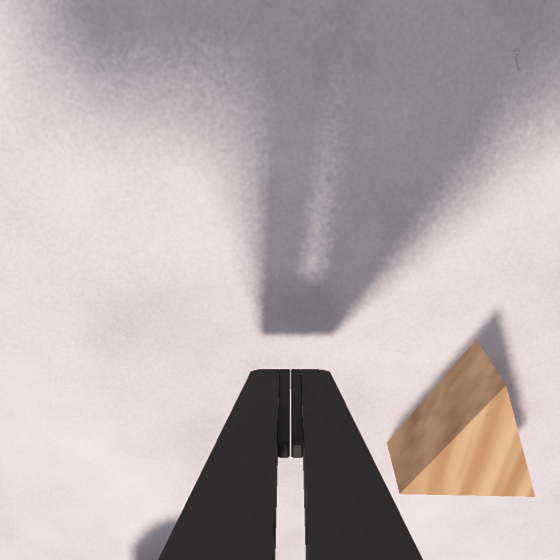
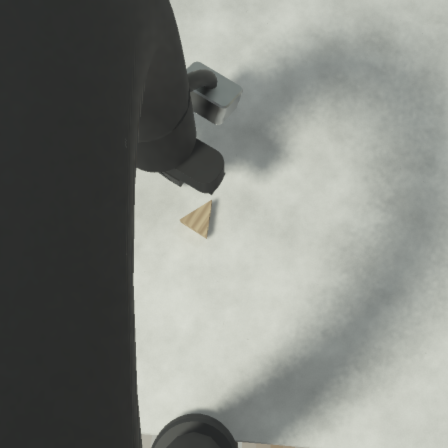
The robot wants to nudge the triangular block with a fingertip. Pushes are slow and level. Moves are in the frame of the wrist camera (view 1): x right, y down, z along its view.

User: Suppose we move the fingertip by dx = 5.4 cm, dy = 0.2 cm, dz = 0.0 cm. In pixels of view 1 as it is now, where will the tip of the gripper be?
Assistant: (520, 385)

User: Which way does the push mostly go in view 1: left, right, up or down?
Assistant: right

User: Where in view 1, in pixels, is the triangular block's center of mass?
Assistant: (466, 436)

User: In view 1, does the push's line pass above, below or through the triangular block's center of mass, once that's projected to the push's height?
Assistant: Above it

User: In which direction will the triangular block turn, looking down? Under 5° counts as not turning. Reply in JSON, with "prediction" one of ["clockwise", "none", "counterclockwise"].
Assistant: {"prediction": "clockwise"}
